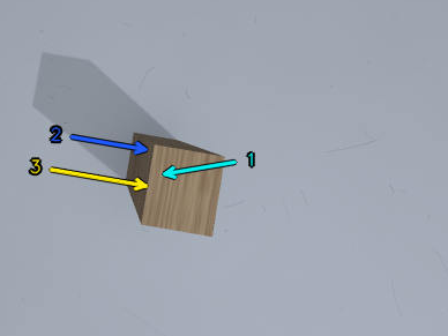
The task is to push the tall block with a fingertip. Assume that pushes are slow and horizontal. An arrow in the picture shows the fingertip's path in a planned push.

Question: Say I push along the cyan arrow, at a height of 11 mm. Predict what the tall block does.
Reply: It slides, and turns clockwise by about 15° (seen from above).
